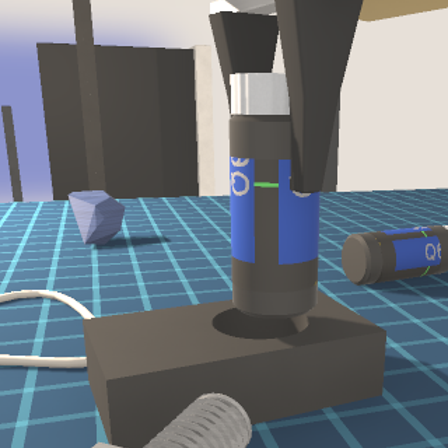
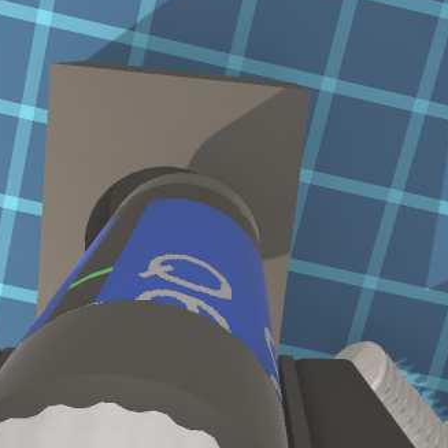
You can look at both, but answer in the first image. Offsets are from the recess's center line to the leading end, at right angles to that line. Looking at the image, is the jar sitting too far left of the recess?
No
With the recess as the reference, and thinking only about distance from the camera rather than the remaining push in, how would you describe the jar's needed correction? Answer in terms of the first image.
Further from the camera
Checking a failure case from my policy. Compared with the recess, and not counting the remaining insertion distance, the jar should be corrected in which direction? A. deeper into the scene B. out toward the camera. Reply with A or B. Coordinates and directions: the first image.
A
